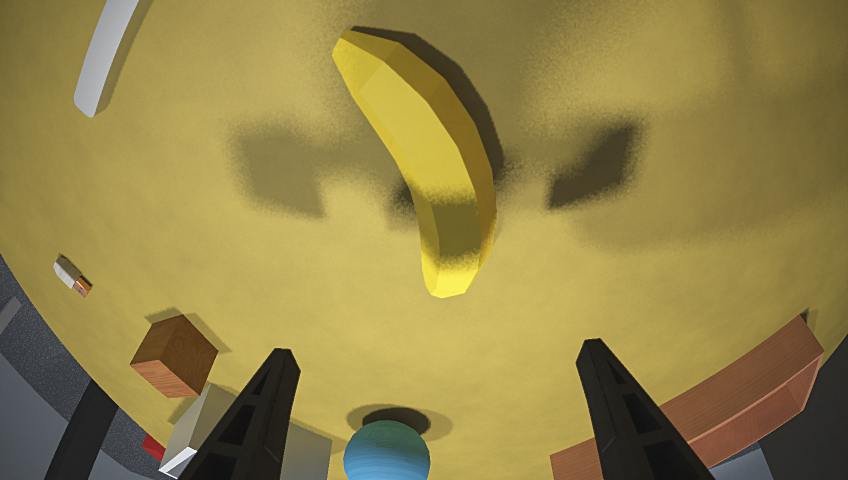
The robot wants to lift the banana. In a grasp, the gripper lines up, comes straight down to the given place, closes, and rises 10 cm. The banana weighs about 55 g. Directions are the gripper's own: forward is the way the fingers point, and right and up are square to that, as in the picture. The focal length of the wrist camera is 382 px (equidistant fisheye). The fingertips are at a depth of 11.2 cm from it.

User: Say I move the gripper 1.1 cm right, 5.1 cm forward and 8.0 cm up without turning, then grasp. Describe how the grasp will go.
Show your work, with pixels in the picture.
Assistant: Open fingertips: [316, 57] and [598, 54]
Their height above the table: 1.8 cm
Way in: clear.
The fingers overlap it by 0.4 cm from their tips.
They meet a corner or a slope.
That's too steep for friction to hold.
Answer: It slips out of the fingers as they lift.
